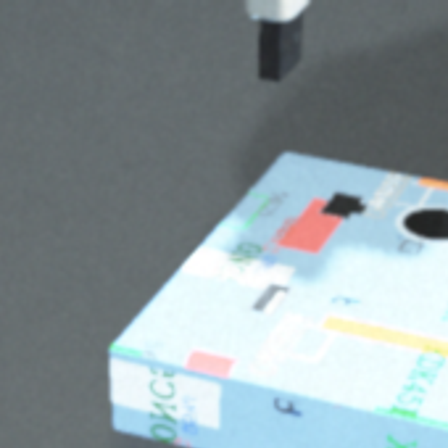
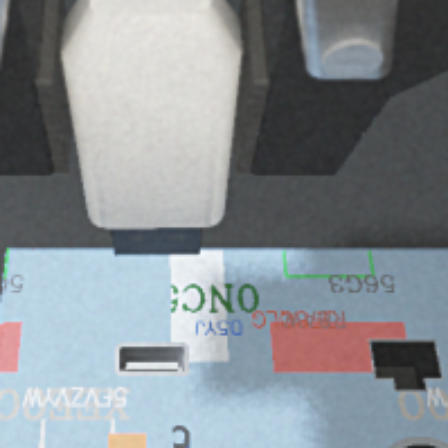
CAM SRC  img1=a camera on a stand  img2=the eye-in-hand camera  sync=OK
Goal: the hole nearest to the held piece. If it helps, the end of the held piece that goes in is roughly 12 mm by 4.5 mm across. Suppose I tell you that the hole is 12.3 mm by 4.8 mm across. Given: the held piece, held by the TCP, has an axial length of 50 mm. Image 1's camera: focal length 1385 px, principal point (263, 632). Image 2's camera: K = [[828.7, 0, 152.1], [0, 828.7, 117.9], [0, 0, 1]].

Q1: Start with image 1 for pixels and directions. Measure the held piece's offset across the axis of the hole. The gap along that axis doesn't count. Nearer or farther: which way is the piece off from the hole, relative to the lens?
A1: Farther
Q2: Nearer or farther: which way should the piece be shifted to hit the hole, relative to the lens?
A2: Nearer
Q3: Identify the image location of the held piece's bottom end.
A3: (279, 69)
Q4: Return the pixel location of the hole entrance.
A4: (270, 298)
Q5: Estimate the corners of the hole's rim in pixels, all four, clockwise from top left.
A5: (270, 283), (291, 287), (271, 314), (250, 309)
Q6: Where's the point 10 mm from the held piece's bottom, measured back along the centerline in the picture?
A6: (281, 15)
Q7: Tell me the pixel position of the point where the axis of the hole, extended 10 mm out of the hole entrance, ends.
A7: (272, 255)
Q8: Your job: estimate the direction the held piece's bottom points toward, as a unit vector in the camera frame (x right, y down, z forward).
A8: [-0.02, 0.72, 0.69]
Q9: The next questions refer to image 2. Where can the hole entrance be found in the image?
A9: (152, 359)
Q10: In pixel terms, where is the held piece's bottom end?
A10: (157, 241)
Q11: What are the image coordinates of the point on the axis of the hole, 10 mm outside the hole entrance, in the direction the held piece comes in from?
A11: (152, 340)
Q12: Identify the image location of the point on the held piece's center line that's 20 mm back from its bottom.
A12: (155, 166)
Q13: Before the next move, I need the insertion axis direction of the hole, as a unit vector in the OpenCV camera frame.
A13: [0.00, 0.58, 0.82]
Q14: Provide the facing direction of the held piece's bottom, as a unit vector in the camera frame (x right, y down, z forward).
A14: [0.02, 0.58, 0.82]
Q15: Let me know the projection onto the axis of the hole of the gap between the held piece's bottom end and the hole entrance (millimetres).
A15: 48.2 mm
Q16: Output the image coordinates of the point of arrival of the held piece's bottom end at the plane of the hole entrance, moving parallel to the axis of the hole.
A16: (156, 358)
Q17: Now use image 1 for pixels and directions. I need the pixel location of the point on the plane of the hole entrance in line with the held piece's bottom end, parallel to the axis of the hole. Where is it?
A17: (271, 296)
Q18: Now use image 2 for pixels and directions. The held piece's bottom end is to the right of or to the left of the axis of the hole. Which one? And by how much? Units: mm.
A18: right, 0.7 mm
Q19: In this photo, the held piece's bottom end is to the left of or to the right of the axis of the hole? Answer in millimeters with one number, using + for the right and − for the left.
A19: 0.7
